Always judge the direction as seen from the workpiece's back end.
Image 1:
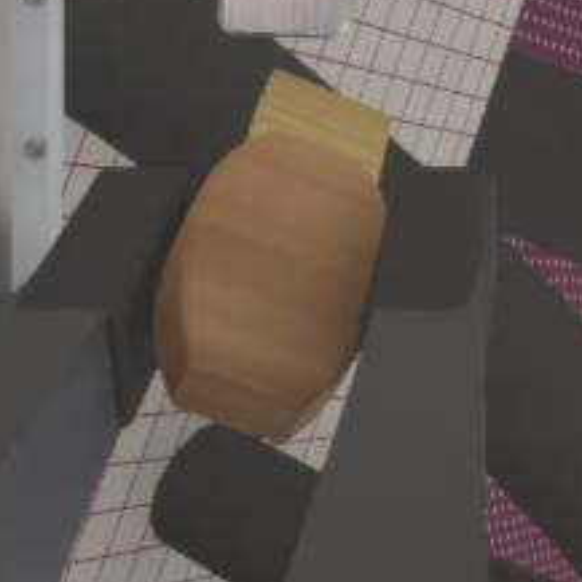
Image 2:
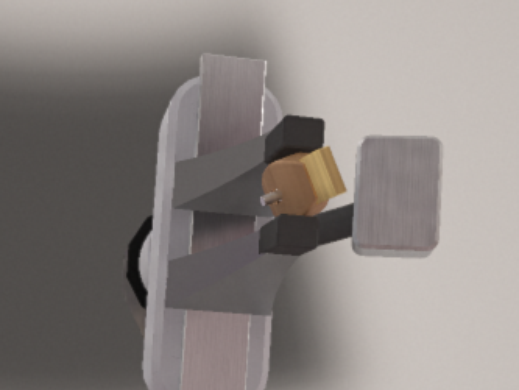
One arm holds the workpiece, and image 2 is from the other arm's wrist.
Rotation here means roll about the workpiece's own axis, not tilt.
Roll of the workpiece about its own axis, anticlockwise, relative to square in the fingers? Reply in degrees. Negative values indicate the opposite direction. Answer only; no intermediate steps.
-27
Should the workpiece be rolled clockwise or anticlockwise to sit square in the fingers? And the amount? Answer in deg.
Anticlockwise, 27 degrees
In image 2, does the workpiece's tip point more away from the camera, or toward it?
Toward
